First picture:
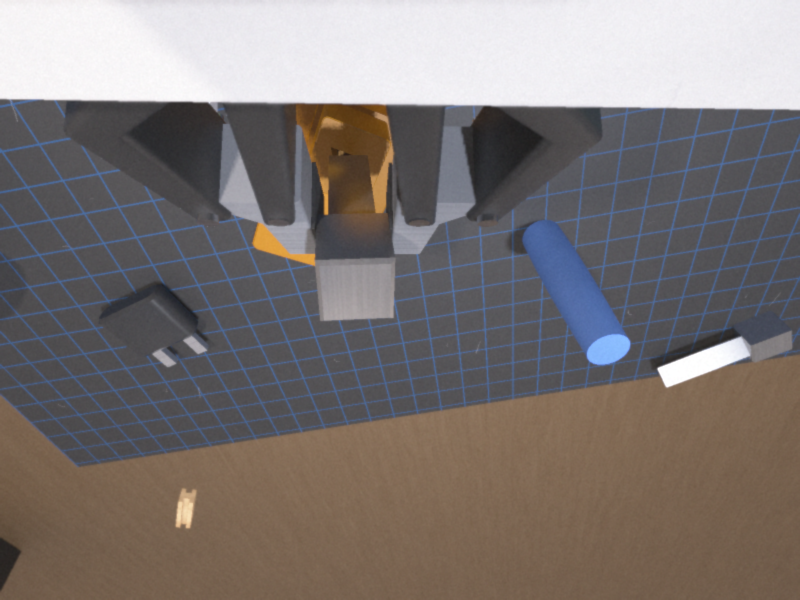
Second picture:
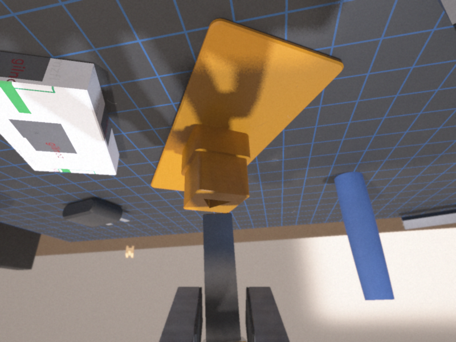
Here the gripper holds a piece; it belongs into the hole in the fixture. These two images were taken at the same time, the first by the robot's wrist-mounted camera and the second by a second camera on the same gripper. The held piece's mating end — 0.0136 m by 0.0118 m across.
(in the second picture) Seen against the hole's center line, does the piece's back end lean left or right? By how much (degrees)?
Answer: 2° right
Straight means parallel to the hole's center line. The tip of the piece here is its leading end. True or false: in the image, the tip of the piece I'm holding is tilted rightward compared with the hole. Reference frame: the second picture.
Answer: False
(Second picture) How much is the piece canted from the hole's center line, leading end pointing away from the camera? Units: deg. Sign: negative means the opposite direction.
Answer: 0
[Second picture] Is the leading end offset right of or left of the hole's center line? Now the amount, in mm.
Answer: 1.1 mm right
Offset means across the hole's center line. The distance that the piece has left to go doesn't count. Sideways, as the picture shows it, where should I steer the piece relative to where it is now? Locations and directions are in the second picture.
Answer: Further left
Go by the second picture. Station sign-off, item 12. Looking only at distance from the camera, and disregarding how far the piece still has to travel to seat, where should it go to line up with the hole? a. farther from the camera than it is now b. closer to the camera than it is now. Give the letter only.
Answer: a
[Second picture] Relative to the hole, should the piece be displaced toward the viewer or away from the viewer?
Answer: Away from the viewer
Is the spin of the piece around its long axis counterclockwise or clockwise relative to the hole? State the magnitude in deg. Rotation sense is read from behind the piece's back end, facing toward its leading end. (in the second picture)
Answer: 21° counterclockwise
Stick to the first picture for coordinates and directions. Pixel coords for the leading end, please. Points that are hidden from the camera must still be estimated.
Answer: (348, 165)
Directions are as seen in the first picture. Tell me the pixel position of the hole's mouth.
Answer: (345, 164)
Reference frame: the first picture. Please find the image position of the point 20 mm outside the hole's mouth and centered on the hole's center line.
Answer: (345, 188)
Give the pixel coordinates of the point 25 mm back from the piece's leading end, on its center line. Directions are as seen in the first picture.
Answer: (350, 197)
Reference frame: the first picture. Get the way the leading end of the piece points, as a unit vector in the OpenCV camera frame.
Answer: [-0.09, -0.63, 0.77]
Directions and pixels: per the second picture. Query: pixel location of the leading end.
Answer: (217, 215)
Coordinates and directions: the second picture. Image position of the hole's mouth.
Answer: (215, 203)
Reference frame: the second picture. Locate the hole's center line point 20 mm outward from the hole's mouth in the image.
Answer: (215, 243)
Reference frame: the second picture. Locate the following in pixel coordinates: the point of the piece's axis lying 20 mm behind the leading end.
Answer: (219, 258)
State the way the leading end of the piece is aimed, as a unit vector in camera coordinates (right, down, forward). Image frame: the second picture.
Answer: [-0.06, -0.90, 0.44]
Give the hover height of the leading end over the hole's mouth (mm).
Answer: 7.3
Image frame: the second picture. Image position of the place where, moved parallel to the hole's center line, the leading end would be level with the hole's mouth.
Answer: (217, 201)
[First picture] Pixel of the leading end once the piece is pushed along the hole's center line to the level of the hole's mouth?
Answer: (348, 157)
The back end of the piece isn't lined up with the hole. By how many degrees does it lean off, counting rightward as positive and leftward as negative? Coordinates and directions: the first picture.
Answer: +2°
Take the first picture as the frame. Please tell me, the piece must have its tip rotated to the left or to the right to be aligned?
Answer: To the right.
